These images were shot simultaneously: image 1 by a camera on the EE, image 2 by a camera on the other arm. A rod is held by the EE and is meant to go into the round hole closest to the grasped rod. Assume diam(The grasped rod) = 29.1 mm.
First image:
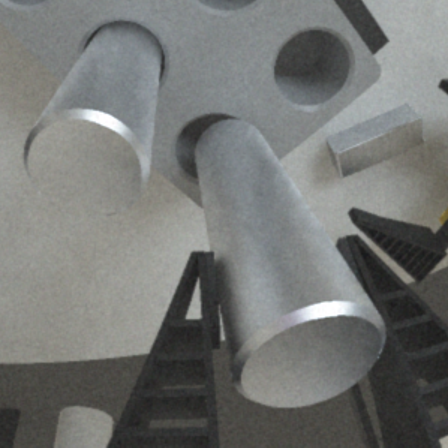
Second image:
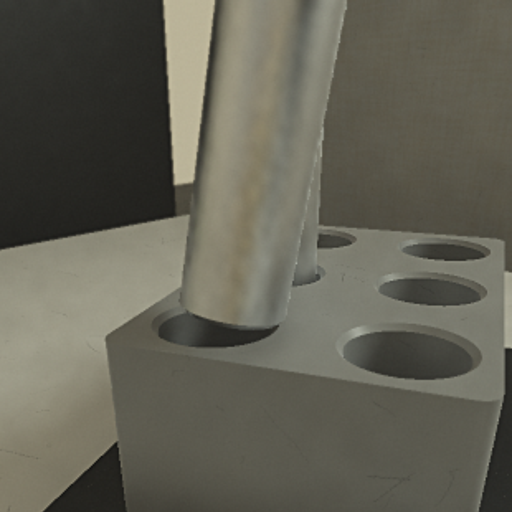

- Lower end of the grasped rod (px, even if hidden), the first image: (230, 152)
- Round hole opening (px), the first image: (213, 151)
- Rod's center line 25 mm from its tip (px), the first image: (240, 176)
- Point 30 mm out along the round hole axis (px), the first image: (220, 194)
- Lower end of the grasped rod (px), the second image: (232, 313)
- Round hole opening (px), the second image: (215, 322)
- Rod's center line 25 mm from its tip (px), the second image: (246, 219)
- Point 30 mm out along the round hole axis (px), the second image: (211, 213)
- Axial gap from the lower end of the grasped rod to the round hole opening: 4.4 mm
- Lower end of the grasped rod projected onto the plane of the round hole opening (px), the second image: (232, 328)
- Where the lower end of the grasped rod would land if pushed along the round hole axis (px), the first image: (229, 146)
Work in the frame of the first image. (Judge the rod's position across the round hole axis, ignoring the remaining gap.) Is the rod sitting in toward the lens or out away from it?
in
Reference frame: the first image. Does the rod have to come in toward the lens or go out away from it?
out
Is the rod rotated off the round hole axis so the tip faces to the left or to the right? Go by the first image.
Left
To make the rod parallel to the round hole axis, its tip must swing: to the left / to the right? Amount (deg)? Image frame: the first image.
3° right
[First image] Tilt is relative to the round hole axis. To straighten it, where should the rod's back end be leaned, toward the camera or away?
It should be leaned away from the camera.
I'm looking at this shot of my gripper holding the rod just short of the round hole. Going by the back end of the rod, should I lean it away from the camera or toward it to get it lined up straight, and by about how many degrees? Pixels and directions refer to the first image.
Away from the camera, 10°
